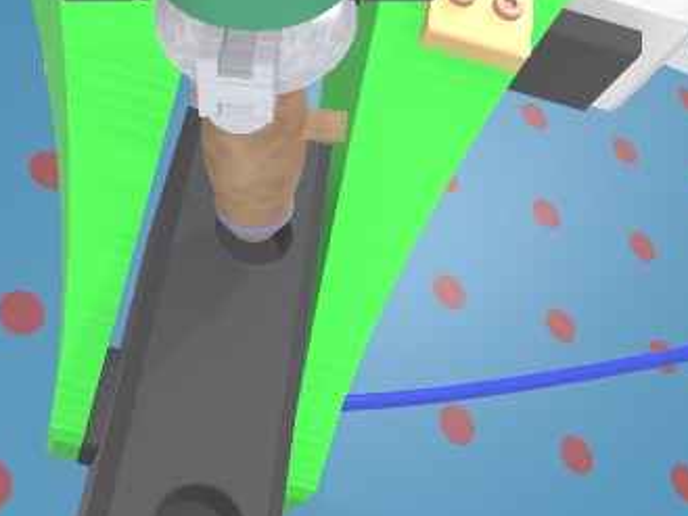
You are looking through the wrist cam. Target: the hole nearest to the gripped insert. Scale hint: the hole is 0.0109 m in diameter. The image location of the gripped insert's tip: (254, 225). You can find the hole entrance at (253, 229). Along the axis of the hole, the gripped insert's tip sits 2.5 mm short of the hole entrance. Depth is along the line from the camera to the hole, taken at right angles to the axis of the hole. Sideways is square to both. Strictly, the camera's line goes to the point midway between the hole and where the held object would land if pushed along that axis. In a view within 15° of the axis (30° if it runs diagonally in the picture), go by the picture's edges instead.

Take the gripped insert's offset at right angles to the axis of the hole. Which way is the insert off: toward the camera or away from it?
Toward the camera, 1.0 mm.
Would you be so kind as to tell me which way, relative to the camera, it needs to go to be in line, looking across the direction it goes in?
Away from the camera
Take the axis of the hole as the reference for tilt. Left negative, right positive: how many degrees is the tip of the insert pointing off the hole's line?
16°
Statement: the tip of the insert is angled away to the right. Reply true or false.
true
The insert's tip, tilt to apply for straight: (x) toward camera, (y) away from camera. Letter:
y
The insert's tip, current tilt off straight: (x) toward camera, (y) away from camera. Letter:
x
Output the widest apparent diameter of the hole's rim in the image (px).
78 px
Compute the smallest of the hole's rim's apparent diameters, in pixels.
64 px
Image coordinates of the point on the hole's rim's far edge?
(267, 200)
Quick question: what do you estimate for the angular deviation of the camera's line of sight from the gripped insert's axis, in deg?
42°
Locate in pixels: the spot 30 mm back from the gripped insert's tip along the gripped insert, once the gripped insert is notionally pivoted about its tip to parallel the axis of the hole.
(316, 90)
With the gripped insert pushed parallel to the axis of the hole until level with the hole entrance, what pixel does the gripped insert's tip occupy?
(250, 234)
